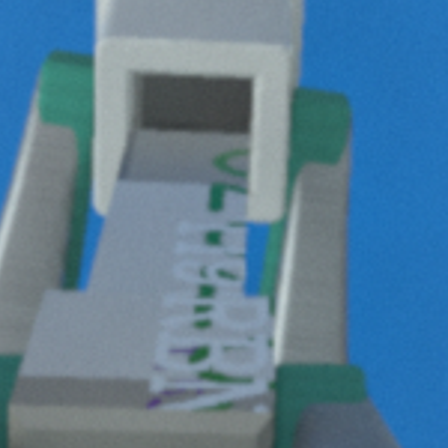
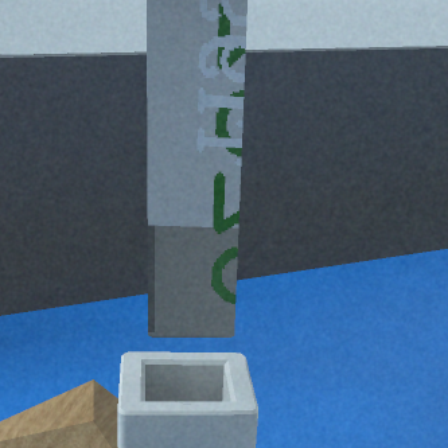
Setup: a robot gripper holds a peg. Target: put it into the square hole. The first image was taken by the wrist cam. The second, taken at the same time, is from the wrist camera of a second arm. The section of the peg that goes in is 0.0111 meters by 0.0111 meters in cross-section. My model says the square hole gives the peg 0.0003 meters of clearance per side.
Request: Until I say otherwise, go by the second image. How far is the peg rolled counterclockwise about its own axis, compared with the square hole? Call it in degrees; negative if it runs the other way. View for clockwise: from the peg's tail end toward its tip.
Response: 0
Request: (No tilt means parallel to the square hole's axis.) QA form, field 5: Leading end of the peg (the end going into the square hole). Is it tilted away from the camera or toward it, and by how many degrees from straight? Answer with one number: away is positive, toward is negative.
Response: -4°
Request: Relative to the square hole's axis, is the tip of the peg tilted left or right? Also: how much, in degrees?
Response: 1 degree right
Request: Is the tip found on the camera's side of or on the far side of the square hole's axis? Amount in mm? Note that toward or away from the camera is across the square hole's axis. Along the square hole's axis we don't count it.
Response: 1.7 mm to the camera's side
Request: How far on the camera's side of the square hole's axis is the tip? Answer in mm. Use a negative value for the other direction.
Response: 1.7
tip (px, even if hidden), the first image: (188, 187)
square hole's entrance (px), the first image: (192, 133)
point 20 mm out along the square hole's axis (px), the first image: (183, 216)
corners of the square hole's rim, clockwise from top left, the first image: (132, 74), (255, 79), (250, 190), (130, 186)
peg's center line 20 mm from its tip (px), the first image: (176, 267)
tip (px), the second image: (189, 324)
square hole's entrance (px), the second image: (186, 379)
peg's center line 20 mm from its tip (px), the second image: (192, 175)
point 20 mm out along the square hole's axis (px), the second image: (191, 245)
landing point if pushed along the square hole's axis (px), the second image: (187, 385)
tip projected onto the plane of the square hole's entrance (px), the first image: (192, 149)
